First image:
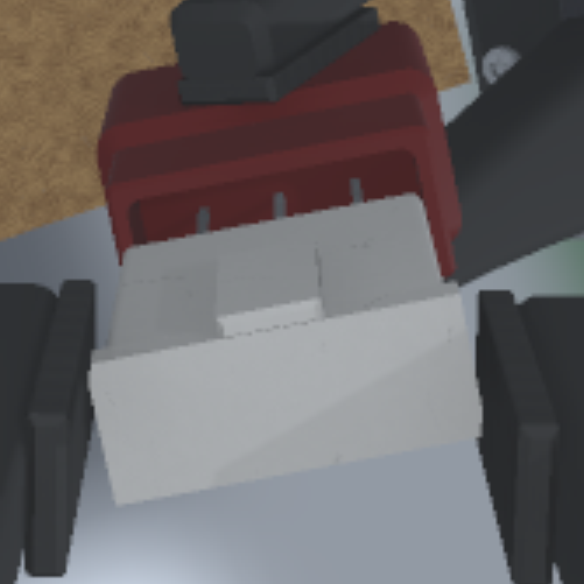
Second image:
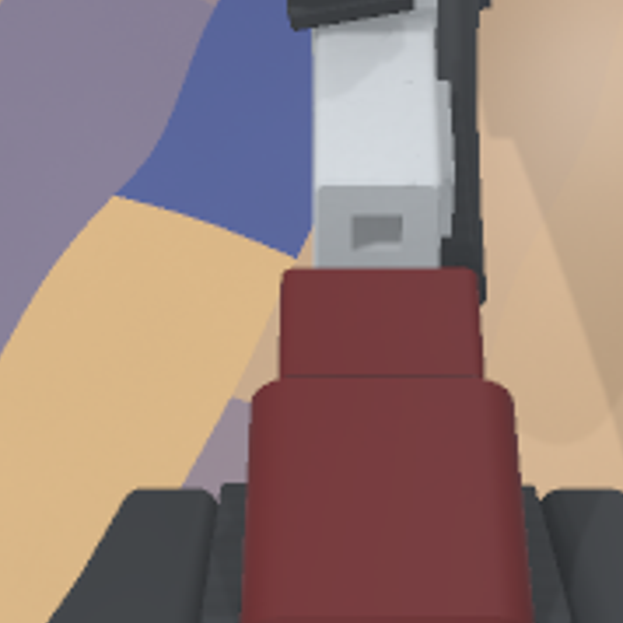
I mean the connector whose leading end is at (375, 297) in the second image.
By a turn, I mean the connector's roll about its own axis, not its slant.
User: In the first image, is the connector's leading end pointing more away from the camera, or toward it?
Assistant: Away

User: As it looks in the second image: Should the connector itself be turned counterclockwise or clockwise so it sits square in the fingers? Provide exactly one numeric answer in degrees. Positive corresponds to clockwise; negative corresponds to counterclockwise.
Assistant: -12.7

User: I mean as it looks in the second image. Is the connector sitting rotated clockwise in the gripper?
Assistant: Yes
